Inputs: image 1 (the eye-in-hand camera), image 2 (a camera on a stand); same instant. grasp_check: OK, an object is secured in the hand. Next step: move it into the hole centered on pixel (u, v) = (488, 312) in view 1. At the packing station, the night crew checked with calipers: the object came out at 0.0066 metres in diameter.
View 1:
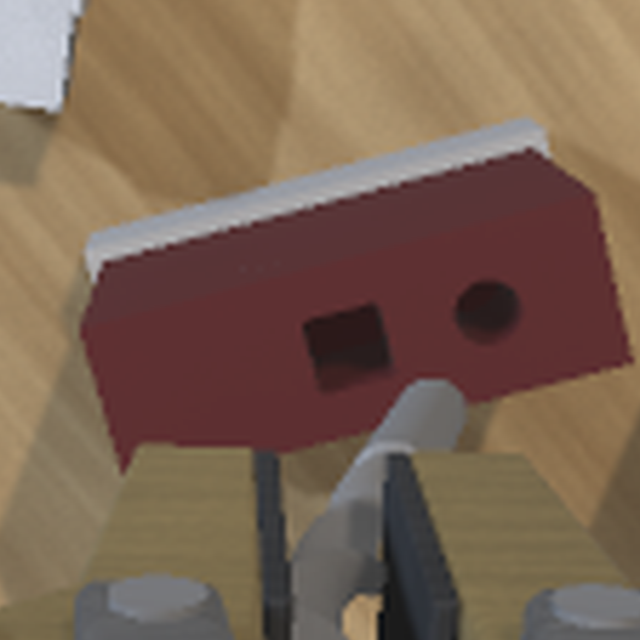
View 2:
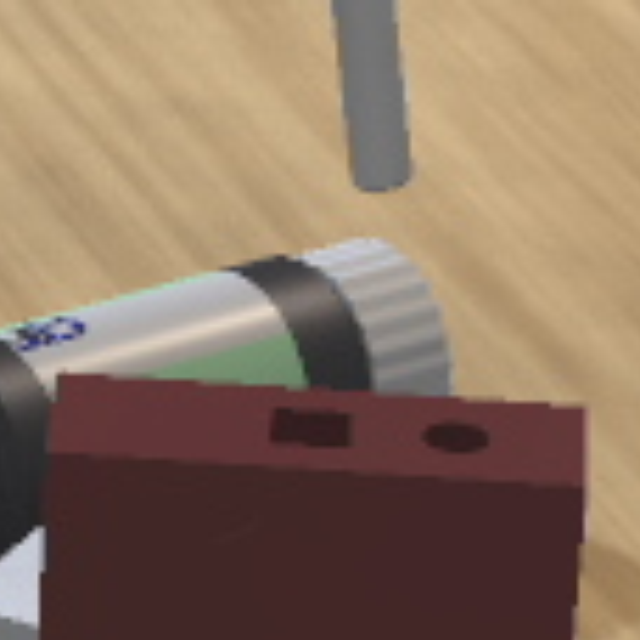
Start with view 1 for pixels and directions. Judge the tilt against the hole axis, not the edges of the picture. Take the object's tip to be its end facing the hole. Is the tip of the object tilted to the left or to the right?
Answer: The tip is tilted to the right.
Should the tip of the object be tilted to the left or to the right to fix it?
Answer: The tip should be tilted to the left.
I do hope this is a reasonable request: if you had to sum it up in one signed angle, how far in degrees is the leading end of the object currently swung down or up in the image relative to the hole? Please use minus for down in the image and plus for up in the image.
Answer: -5°
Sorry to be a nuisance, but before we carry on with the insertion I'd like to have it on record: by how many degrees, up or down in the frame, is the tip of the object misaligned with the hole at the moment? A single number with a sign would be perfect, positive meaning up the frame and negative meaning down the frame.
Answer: -5°
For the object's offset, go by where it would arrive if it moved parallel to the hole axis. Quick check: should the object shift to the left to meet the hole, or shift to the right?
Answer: It should shift to the right.
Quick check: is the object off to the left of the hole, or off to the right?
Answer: It's off to the left.
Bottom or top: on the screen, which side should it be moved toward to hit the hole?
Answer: top
